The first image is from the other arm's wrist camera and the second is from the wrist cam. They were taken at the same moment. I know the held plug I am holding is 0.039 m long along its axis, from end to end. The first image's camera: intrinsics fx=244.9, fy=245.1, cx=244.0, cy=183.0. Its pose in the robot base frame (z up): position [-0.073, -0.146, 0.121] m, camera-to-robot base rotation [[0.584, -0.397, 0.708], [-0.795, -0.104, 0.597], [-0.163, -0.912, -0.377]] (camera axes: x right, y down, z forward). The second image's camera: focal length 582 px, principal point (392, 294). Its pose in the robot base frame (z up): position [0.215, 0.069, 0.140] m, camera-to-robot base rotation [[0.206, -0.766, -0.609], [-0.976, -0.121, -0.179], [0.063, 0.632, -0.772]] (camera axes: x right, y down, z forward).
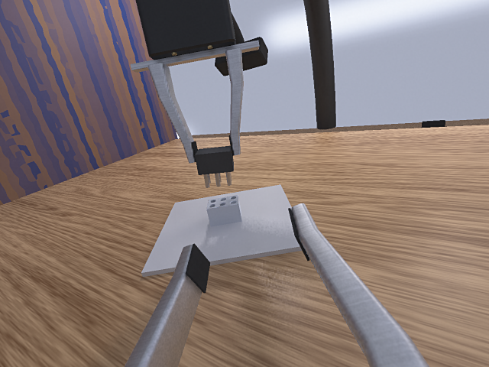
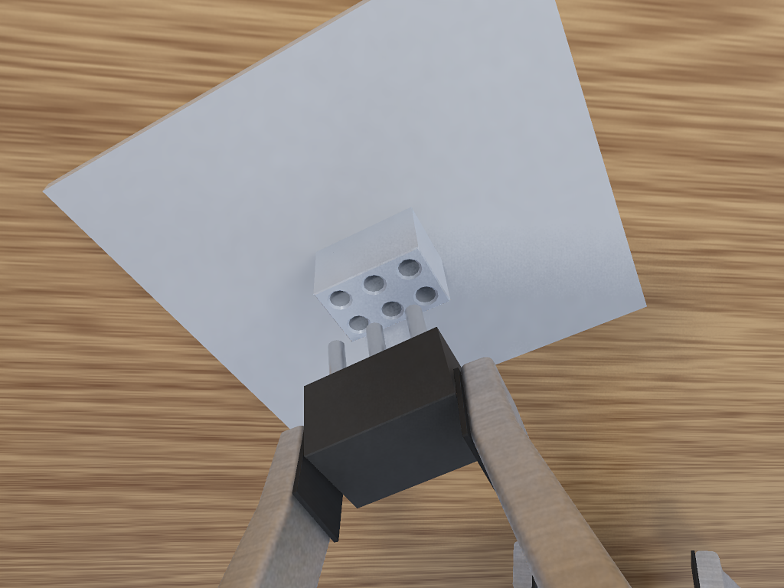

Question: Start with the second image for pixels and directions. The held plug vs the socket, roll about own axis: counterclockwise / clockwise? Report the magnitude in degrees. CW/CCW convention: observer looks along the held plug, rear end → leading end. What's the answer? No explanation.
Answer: clockwise, 1 degree
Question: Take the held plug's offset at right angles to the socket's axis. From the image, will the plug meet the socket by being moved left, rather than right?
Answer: No
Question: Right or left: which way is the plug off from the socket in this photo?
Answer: It's off to the left.
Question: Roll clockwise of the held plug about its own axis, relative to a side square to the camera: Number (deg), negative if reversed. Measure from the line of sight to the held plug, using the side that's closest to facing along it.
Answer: -20
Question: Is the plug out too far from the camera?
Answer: No
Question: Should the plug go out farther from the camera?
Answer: Yes
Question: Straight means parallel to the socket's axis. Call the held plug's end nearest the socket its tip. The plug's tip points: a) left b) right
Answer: a
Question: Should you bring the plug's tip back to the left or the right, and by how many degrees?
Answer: The right, 3°
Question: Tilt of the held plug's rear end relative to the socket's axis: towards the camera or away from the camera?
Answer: towards
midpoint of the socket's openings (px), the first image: (222, 201)
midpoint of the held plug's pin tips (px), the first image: (219, 183)
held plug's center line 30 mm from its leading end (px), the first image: (215, 158)
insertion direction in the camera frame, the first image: [0.16, 0.91, 0.38]
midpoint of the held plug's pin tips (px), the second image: (384, 342)
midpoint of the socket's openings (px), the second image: (383, 298)
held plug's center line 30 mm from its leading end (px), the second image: (397, 425)
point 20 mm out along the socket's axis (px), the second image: (386, 342)
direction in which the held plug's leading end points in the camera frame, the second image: [-0.12, -0.60, 0.79]
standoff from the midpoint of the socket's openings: 21.6 mm
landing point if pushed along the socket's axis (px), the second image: (380, 294)
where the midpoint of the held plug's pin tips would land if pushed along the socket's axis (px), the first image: (222, 201)
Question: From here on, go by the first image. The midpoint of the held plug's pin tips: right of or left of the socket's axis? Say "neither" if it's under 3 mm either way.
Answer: neither
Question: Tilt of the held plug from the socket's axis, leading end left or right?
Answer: left
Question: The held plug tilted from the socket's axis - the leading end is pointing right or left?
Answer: left
